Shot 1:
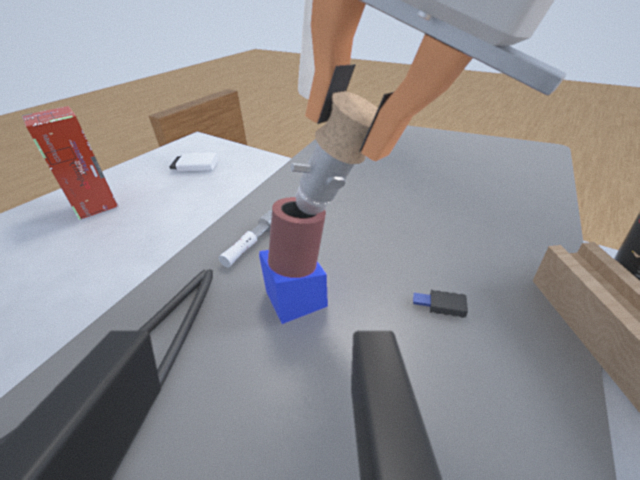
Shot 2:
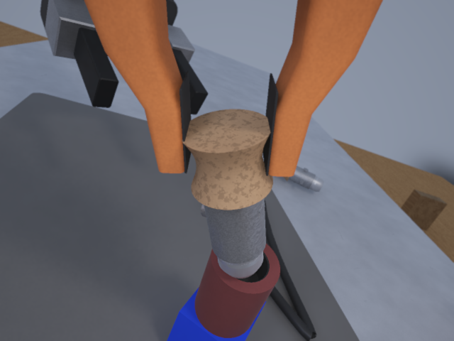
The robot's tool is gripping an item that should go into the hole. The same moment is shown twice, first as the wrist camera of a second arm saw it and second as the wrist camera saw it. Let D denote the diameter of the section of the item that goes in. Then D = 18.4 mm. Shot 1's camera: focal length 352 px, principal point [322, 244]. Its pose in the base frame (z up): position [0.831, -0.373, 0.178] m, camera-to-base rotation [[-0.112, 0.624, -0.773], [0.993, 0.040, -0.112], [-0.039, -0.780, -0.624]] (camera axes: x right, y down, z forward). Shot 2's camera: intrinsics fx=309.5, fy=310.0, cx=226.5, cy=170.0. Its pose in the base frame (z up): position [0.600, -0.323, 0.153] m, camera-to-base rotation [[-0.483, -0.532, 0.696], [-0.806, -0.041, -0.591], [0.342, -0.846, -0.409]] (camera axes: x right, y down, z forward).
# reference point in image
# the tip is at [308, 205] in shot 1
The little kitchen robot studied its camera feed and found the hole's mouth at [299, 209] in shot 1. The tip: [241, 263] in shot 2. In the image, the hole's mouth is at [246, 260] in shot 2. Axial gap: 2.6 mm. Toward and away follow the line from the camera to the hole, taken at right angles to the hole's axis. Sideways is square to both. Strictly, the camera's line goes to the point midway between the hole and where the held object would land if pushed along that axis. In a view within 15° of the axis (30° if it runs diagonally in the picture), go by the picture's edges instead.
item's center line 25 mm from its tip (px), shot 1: [326, 171]
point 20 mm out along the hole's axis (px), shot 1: [303, 176]
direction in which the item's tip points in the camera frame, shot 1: [-0.40, 0.62, 0.67]
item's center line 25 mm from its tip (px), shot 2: [236, 218]
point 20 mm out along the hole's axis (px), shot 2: [260, 229]
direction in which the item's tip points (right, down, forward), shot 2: [0.10, 0.82, 0.57]
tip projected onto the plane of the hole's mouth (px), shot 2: [239, 267]
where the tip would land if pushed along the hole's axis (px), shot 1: [307, 209]
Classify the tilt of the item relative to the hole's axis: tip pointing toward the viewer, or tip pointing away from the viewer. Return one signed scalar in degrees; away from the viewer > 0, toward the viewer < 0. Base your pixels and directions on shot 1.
12.7
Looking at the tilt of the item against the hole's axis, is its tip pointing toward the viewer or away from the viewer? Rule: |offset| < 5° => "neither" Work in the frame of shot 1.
away
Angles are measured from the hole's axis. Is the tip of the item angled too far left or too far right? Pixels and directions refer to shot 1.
Too far left
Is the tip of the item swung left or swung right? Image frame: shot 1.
It's swung left.
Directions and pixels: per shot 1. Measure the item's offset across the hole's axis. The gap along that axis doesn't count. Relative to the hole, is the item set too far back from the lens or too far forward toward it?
Too far back from the lens, 1.6 mm.
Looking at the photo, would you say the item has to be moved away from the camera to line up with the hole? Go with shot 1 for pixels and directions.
No
